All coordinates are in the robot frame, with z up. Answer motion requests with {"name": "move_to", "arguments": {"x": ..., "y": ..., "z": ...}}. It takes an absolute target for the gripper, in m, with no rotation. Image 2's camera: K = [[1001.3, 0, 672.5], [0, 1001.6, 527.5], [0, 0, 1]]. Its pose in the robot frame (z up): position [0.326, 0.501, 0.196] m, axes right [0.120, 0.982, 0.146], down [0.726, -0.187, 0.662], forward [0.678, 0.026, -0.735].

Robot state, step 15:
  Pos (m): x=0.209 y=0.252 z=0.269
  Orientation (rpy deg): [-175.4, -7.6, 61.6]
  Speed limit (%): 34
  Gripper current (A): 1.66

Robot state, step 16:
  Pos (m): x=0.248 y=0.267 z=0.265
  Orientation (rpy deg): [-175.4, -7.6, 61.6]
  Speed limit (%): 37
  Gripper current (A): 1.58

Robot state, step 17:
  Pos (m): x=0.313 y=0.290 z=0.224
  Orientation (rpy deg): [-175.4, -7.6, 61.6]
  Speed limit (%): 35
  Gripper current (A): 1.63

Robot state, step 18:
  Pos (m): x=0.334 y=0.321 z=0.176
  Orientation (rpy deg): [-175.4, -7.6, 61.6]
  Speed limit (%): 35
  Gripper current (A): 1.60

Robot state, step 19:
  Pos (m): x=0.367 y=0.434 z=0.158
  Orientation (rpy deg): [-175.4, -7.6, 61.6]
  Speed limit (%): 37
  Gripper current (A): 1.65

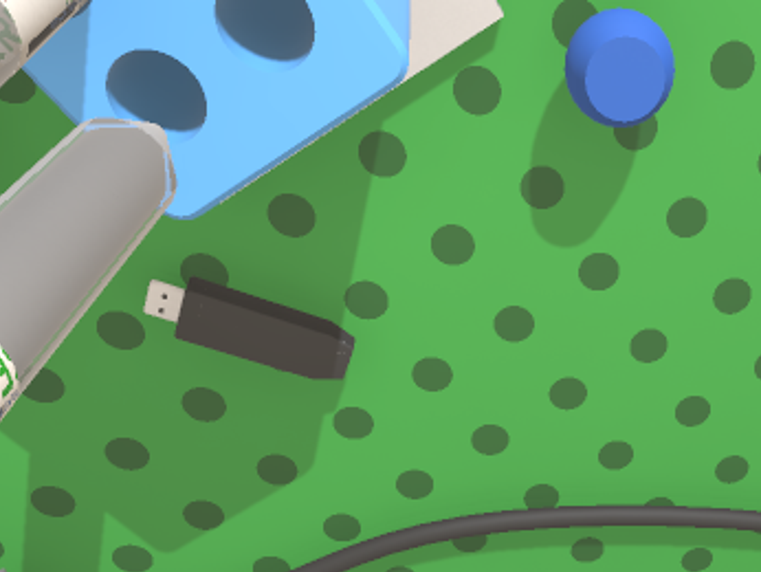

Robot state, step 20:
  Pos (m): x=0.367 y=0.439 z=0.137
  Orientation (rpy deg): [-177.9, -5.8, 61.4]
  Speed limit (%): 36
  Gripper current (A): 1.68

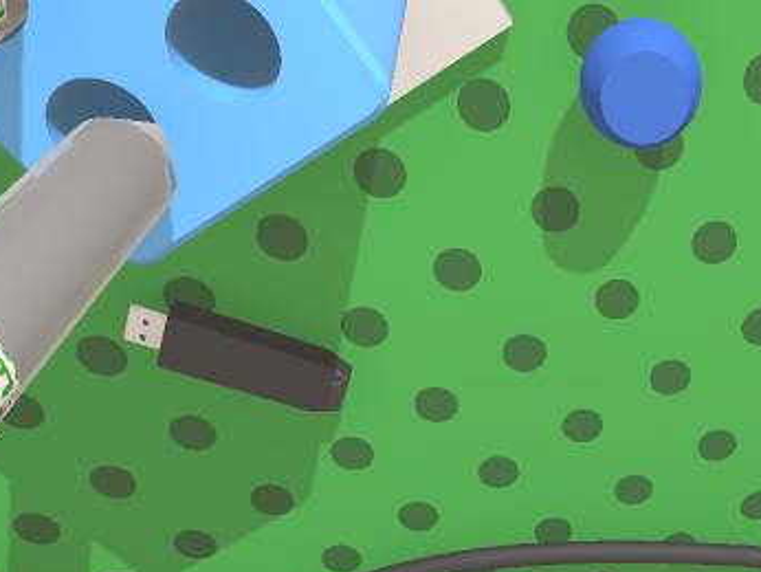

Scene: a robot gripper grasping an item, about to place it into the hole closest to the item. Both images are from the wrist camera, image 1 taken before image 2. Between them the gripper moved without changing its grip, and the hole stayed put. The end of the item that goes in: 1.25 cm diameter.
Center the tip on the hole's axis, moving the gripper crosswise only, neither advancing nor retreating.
{"name": "move_to", "arguments": {"x": 0.366, "y": 0.433, "z": 0.137}}
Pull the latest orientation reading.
[-177.9, -5.8, 61.4]
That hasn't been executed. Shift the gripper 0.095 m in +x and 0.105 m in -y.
{"name": "move_to", "arguments": {"x": 0.462, "y": 0.334, "z": 0.137}}
